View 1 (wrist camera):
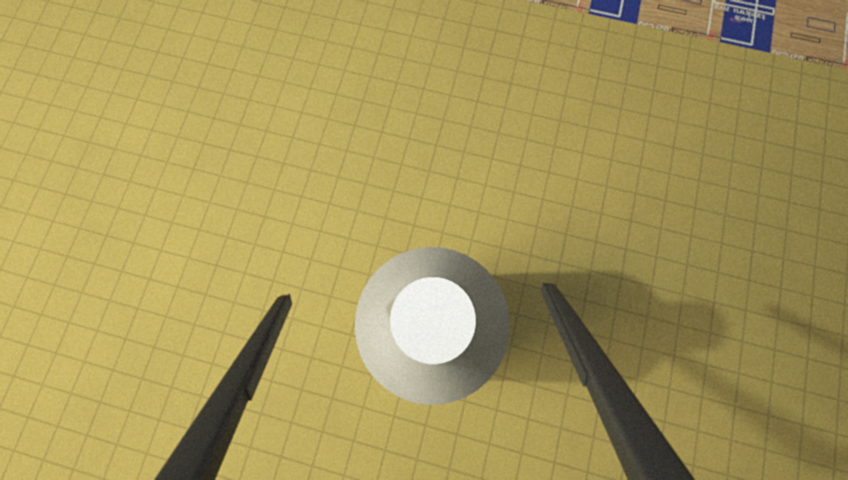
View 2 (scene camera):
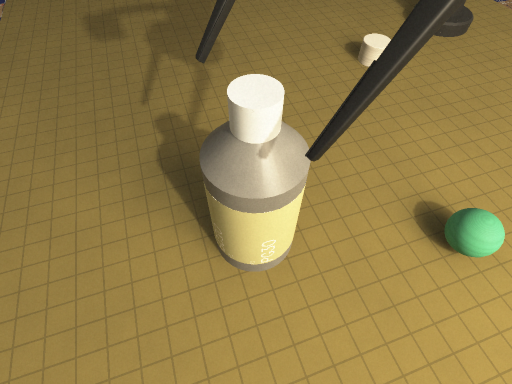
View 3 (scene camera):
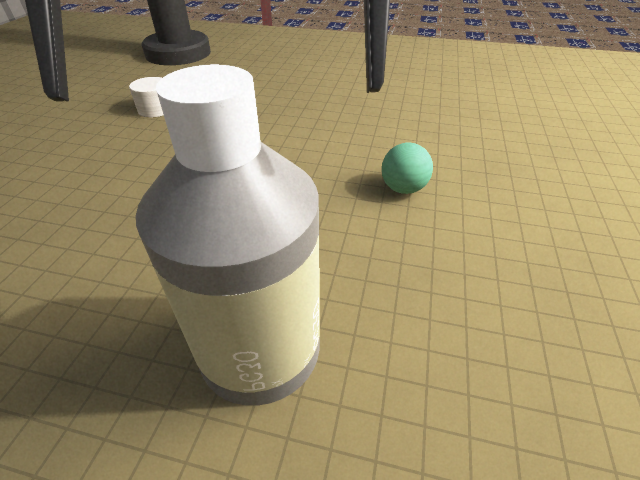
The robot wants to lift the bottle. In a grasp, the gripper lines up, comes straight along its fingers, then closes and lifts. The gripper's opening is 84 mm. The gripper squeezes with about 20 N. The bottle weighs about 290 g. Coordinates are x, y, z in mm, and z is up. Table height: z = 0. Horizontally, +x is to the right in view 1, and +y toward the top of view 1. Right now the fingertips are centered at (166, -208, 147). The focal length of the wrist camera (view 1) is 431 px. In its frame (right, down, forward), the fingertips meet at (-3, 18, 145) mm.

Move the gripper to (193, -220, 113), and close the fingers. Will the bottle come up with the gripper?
No

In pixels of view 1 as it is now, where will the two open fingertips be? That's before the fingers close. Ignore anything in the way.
(383, 334) and (590, 325)

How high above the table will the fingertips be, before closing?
113 mm

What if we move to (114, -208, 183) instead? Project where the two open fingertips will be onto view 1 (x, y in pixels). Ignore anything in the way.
(48, 288) and (374, 273)

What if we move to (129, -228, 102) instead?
(237, 352) and (432, 344)
